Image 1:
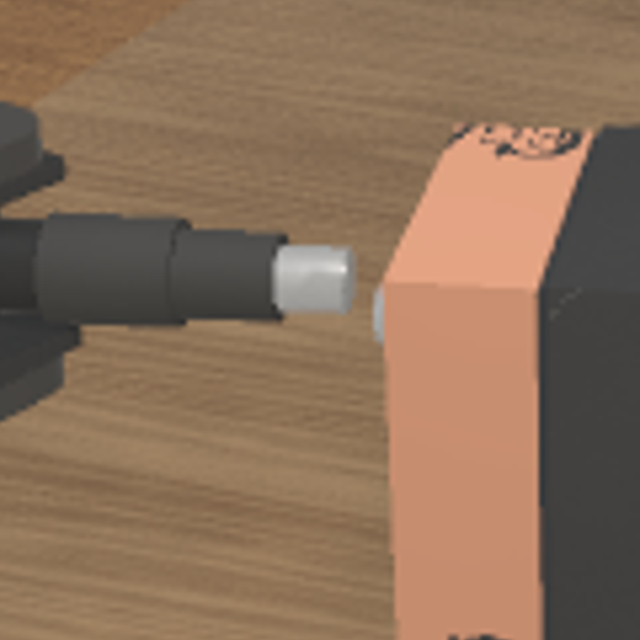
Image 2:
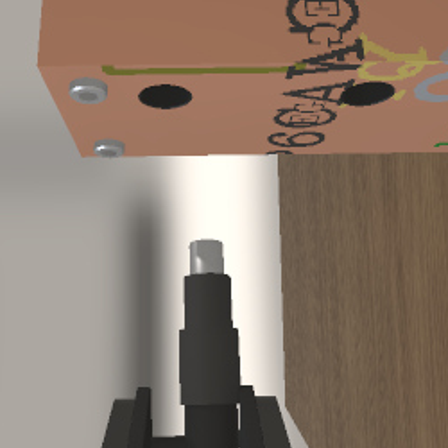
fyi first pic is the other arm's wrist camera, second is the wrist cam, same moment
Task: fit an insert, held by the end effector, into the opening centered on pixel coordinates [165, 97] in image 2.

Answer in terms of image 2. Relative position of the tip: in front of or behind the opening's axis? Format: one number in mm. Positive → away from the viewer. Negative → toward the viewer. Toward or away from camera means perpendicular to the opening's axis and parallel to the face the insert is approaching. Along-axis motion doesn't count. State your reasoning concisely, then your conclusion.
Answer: Image 2: tip at [206, 243], opening at [165, 97]
Image 1: tip at [349, 280], opening at [412, 404]
Let g be the gap along the axis, d the offset away from image 2's camera, and s the offset to the right in image 2
s ≈ 6.2 mm
In image 2 it looks 26.8 mm out along the axis: 0.89 g + 0.45 d - 0.02 s = 26.8
In image 1 it looks 6.6 mm out along the axis: 0.98 g - 0.16 d - 0.09 s = 6.6
Solving: g = 12.9 mm, d = 34.3 mm
Final answer: 34.3
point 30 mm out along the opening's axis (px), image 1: [47, 382]
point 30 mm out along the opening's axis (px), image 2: [165, 318]
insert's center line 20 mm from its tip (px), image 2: [209, 355]
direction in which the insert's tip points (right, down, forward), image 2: [-0.02, -0.94, 0.34]
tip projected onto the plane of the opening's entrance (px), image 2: [204, 177]
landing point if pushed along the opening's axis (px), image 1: [486, 288]
